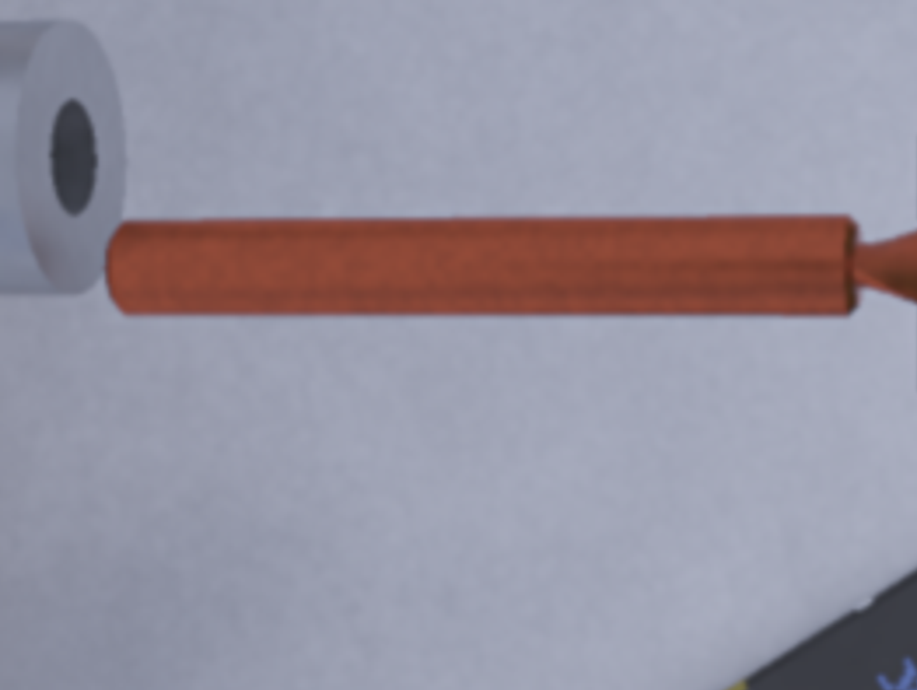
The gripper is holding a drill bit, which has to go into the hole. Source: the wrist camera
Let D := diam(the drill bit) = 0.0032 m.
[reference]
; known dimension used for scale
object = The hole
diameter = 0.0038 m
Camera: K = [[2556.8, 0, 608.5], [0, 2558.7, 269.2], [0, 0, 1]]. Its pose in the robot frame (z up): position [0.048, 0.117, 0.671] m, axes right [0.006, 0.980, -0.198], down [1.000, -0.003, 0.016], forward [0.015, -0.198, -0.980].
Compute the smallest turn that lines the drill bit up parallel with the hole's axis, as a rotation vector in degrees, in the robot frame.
[0, 0, 0]

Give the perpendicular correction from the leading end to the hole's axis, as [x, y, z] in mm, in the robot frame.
[-3.6, 0.0, 0.1]
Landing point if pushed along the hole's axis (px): (76, 267)

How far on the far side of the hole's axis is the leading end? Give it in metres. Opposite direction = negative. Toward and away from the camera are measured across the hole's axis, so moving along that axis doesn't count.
0.000
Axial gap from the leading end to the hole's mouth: 0.001 m

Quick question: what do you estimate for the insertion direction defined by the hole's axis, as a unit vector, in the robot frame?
[0.00, -1.00, 0.00]
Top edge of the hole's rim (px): (73, 98)
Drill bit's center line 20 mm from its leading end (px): (730, 266)

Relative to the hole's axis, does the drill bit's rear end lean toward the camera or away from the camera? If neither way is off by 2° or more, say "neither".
neither

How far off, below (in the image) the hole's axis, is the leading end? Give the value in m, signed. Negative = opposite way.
0.004

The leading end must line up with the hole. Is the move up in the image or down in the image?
Up
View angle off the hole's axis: 67°

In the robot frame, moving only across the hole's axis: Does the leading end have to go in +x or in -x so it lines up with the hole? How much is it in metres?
-x, 0.004 m
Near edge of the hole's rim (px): (49, 156)
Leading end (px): (119, 267)
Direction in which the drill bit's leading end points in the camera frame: [-0.98, 0.00, 0.20]

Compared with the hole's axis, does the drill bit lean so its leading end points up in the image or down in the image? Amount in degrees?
0°
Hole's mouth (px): (74, 157)
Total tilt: 0°
